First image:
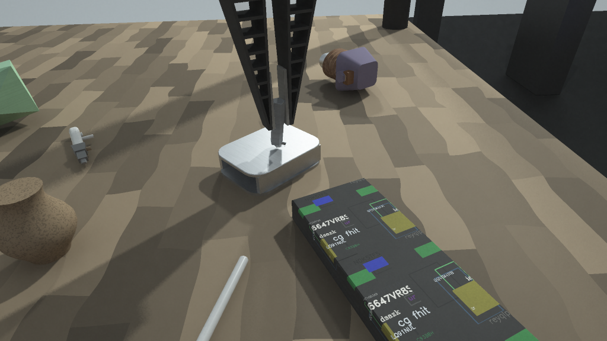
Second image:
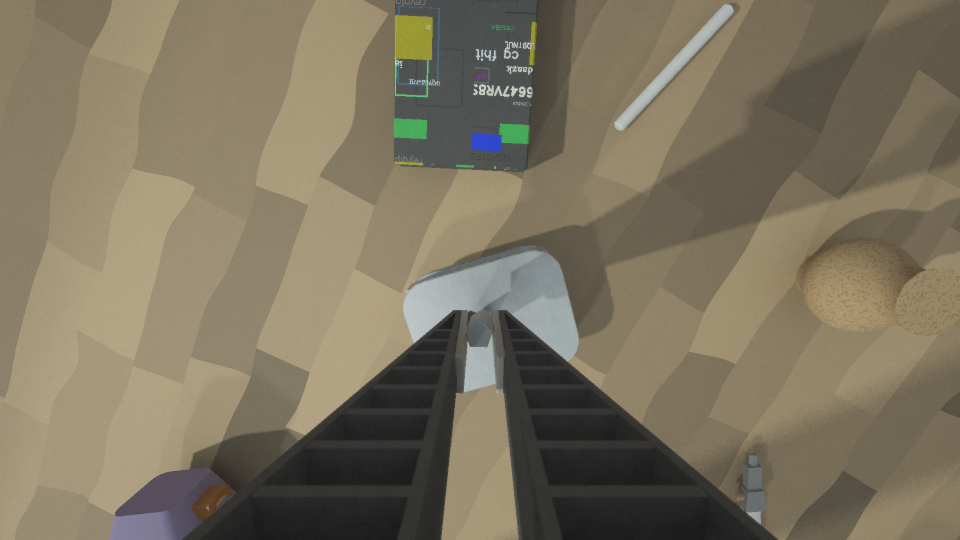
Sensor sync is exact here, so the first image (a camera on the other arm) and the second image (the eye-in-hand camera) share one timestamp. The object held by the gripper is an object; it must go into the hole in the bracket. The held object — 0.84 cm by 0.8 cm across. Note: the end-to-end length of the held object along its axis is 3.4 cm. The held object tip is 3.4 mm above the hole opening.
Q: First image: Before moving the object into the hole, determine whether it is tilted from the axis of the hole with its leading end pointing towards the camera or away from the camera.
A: Away
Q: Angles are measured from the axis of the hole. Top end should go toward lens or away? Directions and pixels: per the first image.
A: away
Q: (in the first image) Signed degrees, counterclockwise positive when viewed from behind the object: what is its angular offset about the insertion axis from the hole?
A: -16
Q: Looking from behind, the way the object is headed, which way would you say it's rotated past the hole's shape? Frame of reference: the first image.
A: Clockwise.
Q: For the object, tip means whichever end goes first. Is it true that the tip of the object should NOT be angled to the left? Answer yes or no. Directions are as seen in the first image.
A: yes
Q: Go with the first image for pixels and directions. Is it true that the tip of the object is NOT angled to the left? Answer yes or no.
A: no
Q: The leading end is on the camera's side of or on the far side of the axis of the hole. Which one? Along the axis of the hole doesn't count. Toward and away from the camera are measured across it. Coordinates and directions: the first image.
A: Camera's side
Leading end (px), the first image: [276, 142]
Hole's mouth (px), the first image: [279, 144]
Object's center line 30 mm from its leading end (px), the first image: [278, 105]
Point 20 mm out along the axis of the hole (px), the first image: [278, 118]
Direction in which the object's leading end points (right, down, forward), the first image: [-0.10, 0.74, 0.67]
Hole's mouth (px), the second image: [473, 321]
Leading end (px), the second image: [482, 319]
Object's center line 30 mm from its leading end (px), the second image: [479, 333]
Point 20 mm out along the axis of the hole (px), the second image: [472, 340]
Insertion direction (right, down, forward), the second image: [0.00, -0.19, 0.98]
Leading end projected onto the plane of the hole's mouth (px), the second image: [482, 316]
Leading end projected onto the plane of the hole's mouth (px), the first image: [276, 146]
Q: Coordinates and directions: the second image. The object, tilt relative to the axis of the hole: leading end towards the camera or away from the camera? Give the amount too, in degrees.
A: Away, 10°
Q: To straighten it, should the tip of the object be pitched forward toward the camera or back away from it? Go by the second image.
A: The tip should be pitched forward toward the camera.
